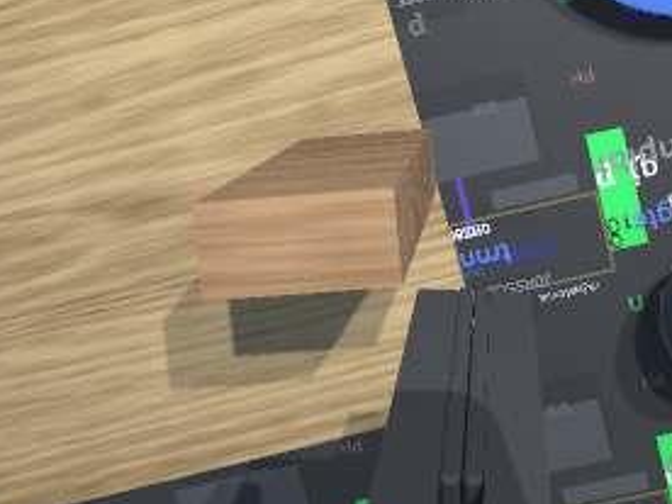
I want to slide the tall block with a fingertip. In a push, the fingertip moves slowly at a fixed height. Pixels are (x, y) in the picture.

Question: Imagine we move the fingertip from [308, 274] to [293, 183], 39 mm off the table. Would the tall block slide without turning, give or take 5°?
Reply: No
